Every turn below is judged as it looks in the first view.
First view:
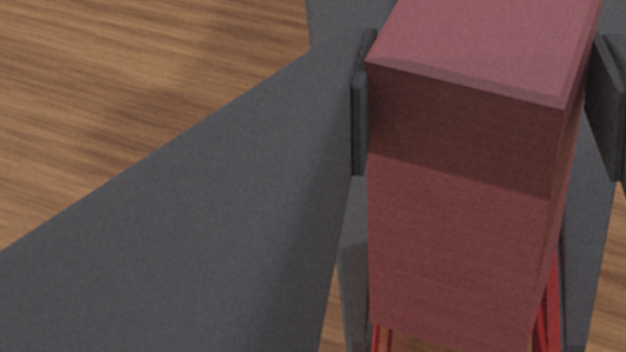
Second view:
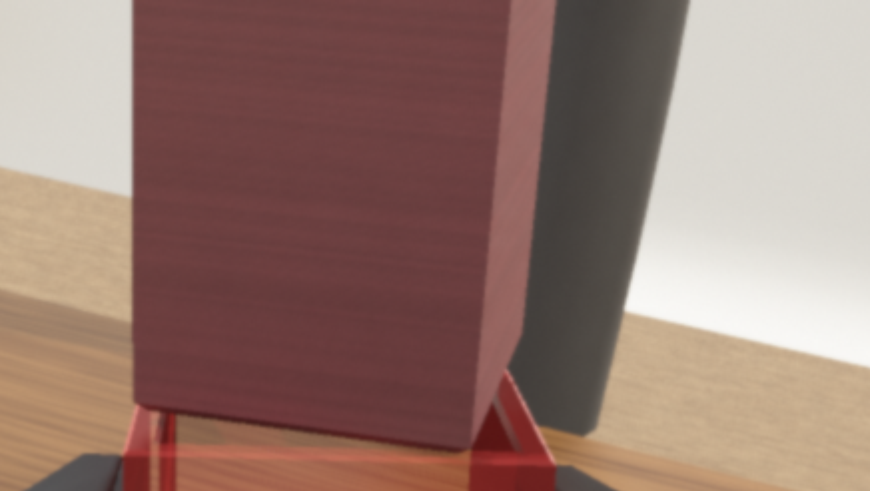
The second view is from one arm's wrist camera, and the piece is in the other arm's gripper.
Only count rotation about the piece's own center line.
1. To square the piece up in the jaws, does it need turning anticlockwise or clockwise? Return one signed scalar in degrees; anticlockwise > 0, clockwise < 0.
17.0
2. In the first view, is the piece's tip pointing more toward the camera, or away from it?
away
